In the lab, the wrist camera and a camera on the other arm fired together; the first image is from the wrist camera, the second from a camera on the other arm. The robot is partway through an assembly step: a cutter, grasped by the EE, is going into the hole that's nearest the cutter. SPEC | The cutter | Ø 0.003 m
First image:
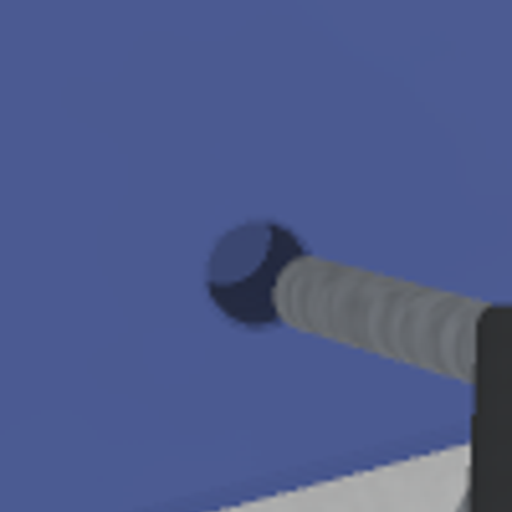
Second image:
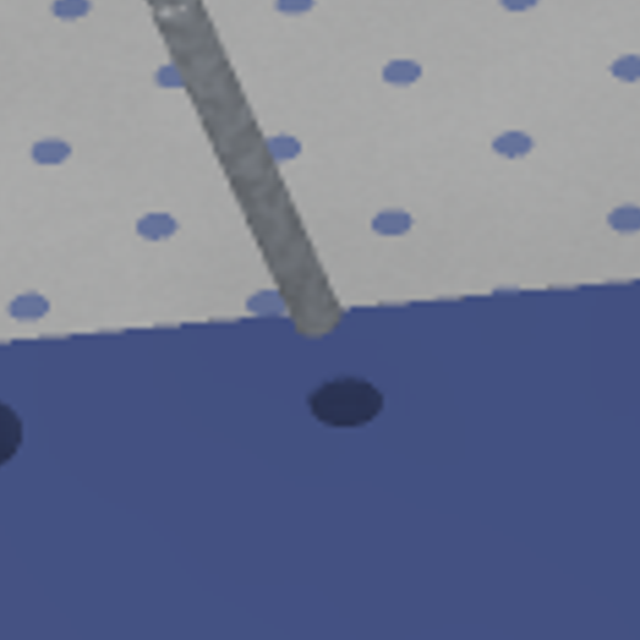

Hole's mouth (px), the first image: (258, 274)
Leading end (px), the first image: (304, 292)
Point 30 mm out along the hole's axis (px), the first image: (355, 379)
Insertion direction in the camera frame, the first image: [-0.22, 0.08, 0.97]
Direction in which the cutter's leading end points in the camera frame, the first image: [-0.47, 0.07, 0.88]
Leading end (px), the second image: (320, 323)
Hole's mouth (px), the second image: (346, 399)
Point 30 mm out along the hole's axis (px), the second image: (313, 22)
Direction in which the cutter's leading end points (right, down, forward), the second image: [0.32, 0.69, 0.65]
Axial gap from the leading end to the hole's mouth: 6.3 mm
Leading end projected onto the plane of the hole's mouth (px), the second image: (327, 398)
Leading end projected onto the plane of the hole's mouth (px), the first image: (286, 273)
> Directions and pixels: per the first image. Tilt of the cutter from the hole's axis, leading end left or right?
Left
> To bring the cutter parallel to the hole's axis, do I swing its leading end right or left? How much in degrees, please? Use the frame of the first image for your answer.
Right, 15.6 degrees
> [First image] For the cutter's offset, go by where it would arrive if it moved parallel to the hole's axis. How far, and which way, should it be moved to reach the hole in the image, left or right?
1.2 mm left
